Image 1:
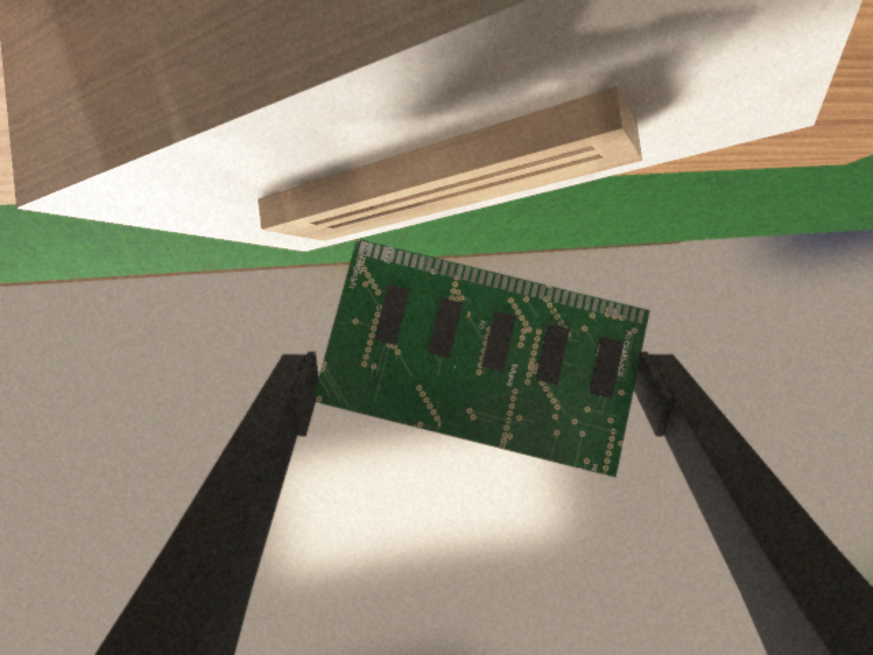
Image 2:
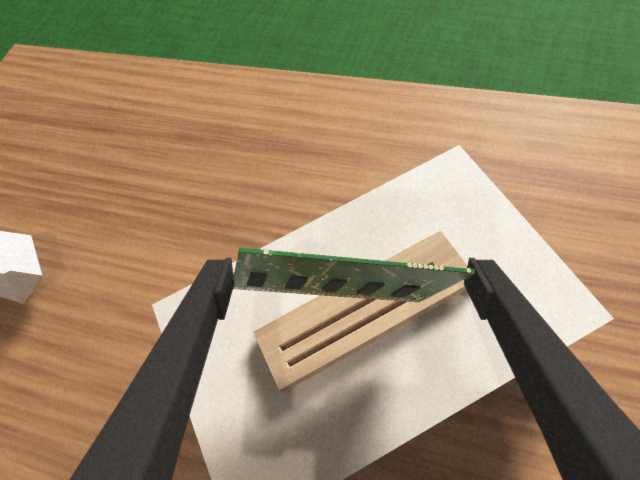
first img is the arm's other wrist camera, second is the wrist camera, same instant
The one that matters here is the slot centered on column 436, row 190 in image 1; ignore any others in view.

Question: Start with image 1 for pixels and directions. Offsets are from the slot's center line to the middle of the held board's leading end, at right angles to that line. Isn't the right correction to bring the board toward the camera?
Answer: Yes
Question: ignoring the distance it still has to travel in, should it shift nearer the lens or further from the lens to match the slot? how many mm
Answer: nearer the lens, 6.4 mm
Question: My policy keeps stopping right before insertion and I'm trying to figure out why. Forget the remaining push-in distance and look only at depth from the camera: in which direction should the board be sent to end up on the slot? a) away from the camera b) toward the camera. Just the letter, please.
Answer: b
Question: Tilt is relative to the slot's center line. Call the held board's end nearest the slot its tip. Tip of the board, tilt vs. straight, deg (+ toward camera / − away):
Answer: -7°
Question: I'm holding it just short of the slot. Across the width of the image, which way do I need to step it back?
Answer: To the left.
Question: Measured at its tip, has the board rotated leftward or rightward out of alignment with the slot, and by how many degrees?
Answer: Rightward, 21°
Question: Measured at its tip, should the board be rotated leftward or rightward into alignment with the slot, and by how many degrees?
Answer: Leftward, 21°
